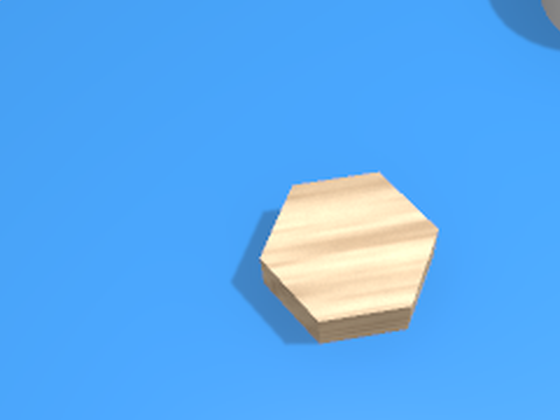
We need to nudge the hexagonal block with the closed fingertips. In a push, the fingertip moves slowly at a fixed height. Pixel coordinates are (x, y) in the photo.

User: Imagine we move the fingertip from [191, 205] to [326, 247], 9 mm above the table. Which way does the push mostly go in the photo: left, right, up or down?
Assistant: right

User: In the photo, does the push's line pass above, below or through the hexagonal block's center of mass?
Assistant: Through it

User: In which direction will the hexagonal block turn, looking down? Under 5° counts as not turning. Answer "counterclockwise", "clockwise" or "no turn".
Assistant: no turn
